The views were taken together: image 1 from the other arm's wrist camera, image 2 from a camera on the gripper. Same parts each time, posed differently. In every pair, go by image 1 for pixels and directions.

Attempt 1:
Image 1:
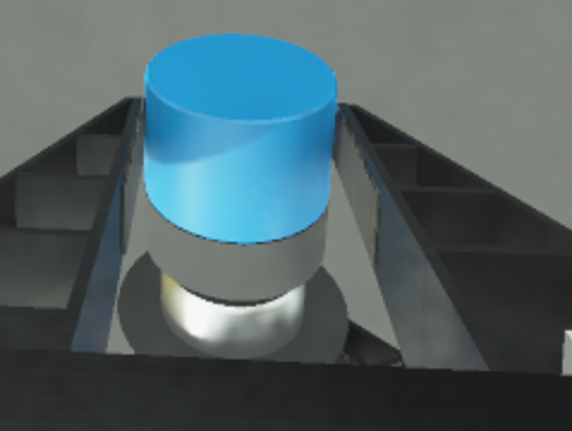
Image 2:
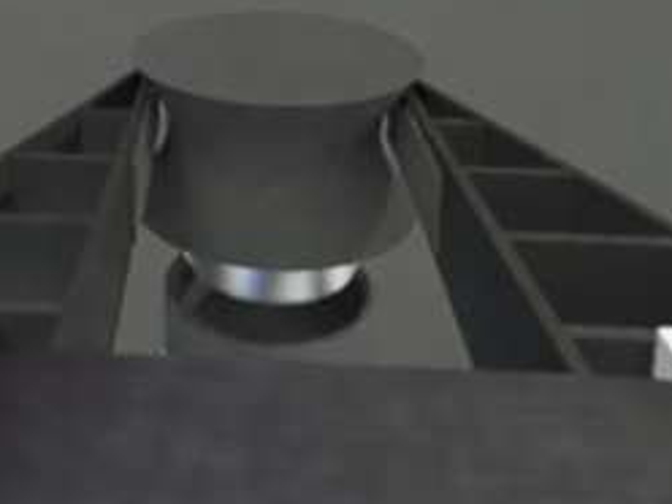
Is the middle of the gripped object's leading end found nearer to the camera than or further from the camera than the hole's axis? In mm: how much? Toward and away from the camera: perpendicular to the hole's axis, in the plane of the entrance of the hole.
0.0 mm

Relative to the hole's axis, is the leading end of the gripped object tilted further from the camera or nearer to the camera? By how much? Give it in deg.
0°
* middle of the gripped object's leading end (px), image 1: (233, 256)

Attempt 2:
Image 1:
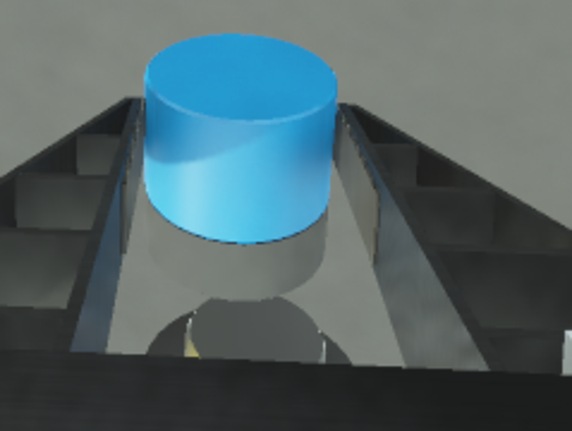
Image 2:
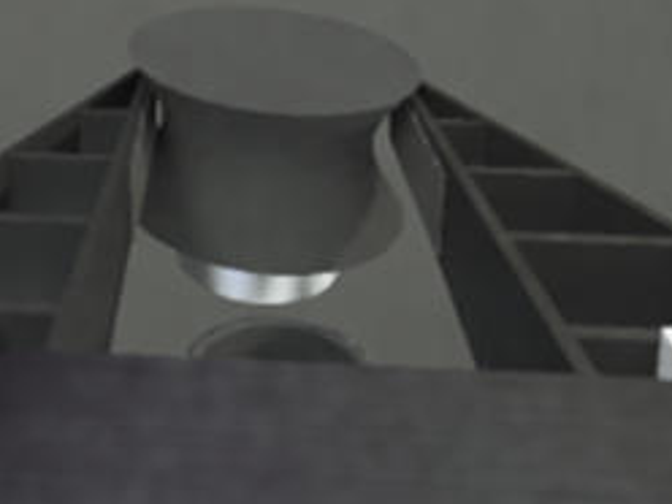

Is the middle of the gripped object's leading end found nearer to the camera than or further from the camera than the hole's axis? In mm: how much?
0.8 mm further

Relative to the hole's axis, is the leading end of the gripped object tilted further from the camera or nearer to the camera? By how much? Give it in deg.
4° further
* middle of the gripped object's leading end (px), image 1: (255, 334)

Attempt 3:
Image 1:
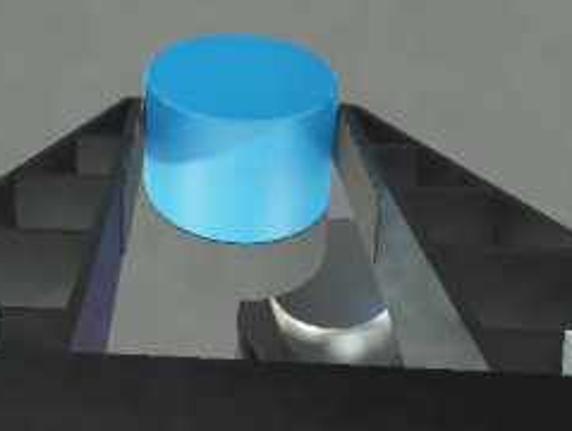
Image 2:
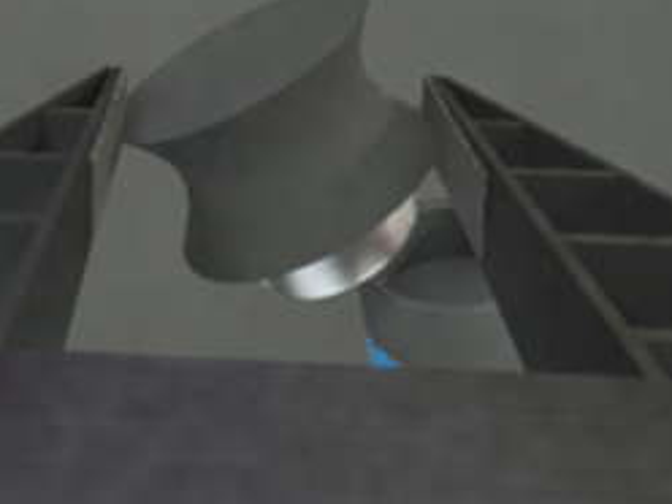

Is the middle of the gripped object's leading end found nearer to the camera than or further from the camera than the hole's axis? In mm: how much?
4.7 mm further

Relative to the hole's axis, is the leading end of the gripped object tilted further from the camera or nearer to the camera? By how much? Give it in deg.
10° nearer
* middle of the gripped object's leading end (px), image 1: (335, 269)
